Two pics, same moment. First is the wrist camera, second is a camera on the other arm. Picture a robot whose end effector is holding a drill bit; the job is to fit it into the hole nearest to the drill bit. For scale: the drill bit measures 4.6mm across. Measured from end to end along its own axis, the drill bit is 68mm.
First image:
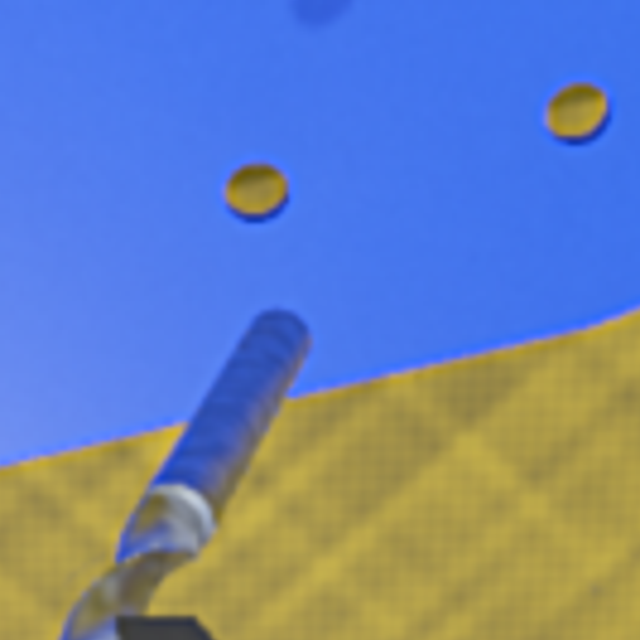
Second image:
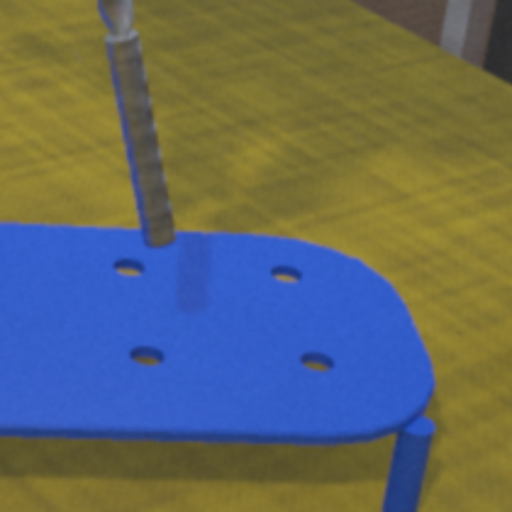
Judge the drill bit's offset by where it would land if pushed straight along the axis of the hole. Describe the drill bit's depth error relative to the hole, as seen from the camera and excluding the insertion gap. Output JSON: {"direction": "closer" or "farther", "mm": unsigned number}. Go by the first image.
{"direction": "farther", "mm": 2.7}

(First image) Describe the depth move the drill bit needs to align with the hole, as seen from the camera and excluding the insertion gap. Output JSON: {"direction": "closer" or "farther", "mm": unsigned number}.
{"direction": "closer", "mm": 2.7}

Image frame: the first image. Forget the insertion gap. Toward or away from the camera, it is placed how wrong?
Too far away from the camera

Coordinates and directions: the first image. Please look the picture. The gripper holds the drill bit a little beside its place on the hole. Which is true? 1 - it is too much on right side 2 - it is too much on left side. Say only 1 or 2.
2

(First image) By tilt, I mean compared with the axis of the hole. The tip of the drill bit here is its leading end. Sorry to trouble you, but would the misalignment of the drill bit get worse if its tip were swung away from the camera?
Yes

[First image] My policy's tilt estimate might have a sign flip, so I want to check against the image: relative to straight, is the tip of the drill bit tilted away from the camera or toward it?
The tip is tilted away from the camera.

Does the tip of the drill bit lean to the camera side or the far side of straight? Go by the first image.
It leans to the far side, by 8°.

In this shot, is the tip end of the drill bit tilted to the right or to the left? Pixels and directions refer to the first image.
It's tilted to the right.

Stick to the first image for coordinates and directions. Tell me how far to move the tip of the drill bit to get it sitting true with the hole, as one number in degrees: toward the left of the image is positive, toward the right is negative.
16°
